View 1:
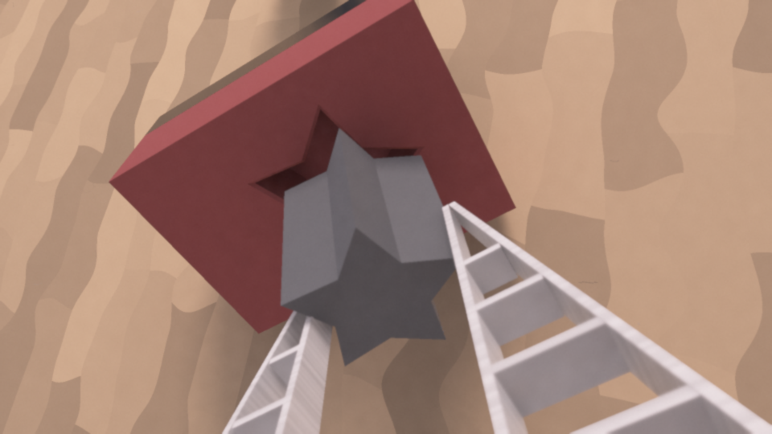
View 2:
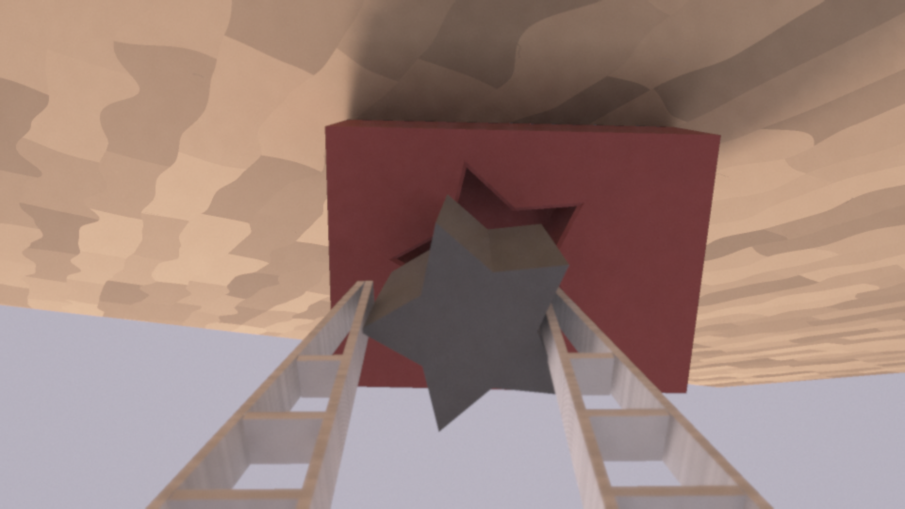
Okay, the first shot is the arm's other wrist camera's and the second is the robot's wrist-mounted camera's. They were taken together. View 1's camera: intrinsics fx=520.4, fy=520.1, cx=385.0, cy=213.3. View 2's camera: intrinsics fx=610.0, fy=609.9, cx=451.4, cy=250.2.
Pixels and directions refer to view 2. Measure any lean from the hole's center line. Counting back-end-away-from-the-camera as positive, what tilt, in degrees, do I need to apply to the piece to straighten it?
4 degrees
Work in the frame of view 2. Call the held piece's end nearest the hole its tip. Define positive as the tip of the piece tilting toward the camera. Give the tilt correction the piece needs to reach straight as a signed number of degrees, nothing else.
4
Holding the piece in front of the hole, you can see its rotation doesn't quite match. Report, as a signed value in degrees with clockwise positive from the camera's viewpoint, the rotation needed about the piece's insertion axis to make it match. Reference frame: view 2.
+2 degrees
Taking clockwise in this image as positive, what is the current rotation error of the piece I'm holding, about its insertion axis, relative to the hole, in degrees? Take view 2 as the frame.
-2°
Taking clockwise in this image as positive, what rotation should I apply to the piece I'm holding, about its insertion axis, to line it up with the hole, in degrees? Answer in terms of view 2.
+2°
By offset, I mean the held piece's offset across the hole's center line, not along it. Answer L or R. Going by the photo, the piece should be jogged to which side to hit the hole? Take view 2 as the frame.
R
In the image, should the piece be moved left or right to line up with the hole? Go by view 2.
Right
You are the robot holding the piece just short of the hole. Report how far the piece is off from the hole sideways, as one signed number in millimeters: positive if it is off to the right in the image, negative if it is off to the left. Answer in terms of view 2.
-6 mm
